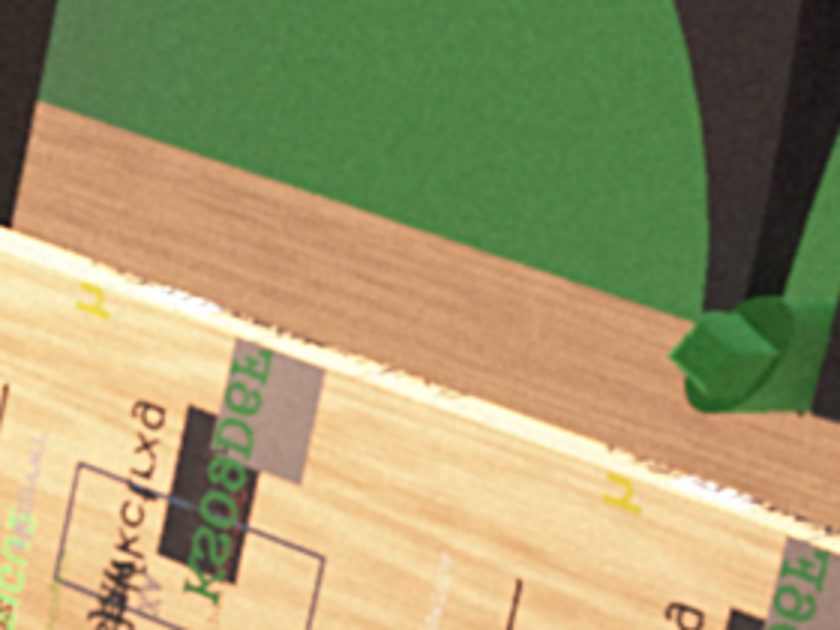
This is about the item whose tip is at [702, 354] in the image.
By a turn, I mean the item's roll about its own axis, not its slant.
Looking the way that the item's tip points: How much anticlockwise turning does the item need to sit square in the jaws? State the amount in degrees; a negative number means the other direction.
-27
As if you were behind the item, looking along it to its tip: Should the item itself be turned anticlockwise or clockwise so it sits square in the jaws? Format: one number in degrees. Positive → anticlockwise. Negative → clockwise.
-27
